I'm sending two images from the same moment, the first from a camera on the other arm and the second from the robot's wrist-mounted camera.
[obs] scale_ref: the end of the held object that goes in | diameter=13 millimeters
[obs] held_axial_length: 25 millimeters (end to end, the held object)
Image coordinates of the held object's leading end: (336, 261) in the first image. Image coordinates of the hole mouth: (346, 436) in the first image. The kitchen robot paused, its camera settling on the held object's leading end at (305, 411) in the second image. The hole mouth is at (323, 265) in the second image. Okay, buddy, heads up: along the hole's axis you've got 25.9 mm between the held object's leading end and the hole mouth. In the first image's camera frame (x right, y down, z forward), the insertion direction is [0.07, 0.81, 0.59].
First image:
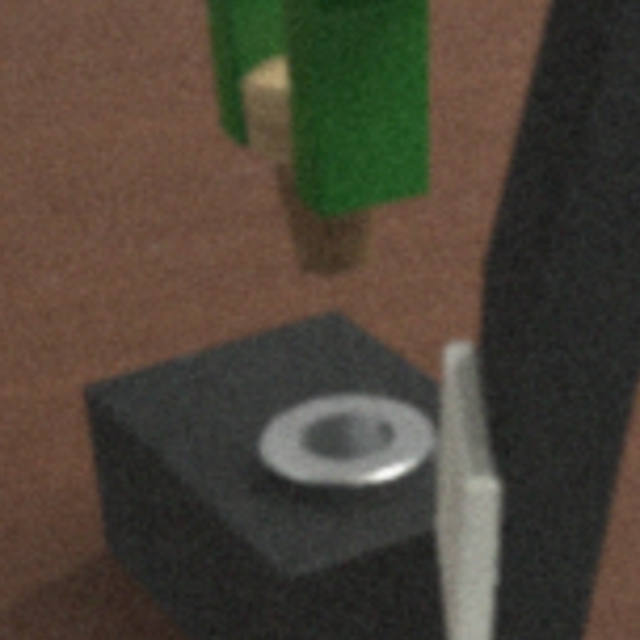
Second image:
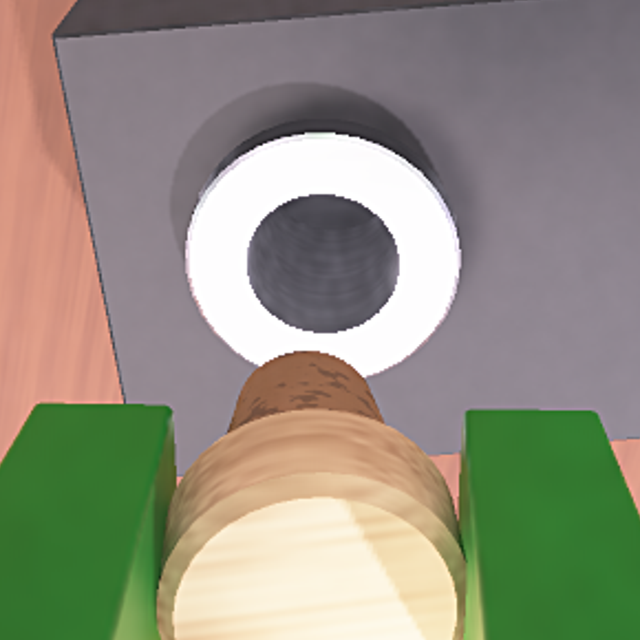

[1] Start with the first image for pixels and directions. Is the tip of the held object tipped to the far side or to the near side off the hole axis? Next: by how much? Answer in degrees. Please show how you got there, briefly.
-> Tip at (336, 261)
10 mm back along its center line: (327, 185)
If it were straight, that would be at (331, 187)
The difference has a component of 1.8 px to the far side
At about 2.99 px/mm, that's 1.8 / 2.99 = 0.6 mm
Its tail end leans asin(0.6 / 10) = 3° that way, so its tip points to the near side
Answer: 3° to the near side
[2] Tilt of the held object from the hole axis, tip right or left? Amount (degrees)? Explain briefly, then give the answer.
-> Tip at (336, 261)
10 mm back along its center line: (327, 185)
If it were straight, that would be at (331, 187)
The difference has a component of 4.2 px left
At about 7.88 px/mm, that's 4.2 / 7.88 = 0.5 mm
Its tail end leans asin(0.5 / 10) = 3° that way, so its tip points right
Answer: 3° right
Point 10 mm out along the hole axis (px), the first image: (342, 370)
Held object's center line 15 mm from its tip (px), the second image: (311, 524)
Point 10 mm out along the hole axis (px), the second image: (318, 315)
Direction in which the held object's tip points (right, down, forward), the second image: [-0.11, -0.41, 0.90]
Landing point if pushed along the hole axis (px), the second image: (320, 264)
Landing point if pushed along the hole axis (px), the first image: (347, 437)
